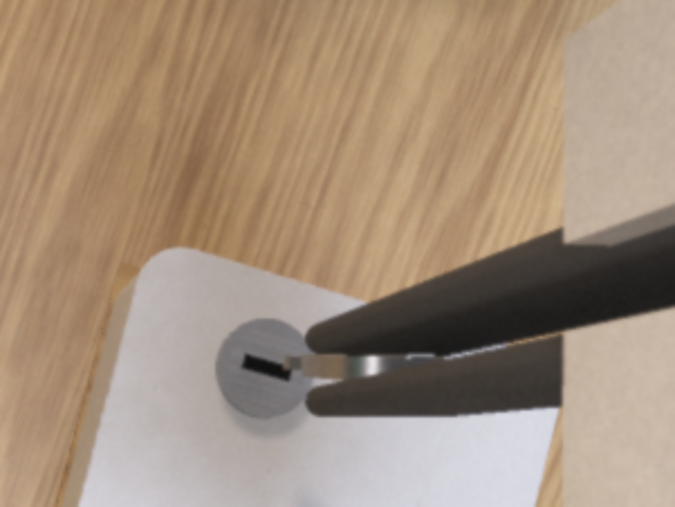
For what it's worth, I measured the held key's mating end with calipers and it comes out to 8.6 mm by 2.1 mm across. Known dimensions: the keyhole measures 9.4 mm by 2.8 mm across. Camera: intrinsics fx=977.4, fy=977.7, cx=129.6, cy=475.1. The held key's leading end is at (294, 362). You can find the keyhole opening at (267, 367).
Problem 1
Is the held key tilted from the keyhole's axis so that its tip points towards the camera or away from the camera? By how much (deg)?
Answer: 3 degrees towards
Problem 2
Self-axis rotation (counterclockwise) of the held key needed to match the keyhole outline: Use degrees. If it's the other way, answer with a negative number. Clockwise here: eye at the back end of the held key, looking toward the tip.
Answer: -15
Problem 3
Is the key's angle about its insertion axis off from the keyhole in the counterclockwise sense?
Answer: Yes.
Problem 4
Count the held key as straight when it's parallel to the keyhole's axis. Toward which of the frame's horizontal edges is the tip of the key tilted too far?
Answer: Toward the top edge
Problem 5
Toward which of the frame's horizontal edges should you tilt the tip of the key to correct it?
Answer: Toward the bottom edge
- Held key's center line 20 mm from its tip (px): (350, 365)
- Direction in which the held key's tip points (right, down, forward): [-0.25, -0.14, 0.96]
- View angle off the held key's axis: 24 degrees
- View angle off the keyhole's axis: 18 degrees
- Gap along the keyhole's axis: 13.0 mm
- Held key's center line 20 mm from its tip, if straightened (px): (338, 348)
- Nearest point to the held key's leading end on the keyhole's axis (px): (290, 360)
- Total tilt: 9 degrees
